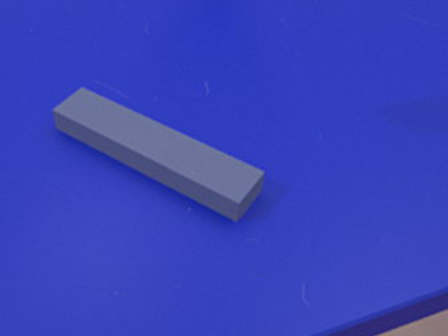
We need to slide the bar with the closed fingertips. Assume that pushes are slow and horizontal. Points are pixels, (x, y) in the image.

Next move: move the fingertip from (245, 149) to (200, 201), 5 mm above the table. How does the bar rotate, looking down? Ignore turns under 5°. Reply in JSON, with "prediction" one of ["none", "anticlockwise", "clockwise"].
{"prediction": "clockwise"}
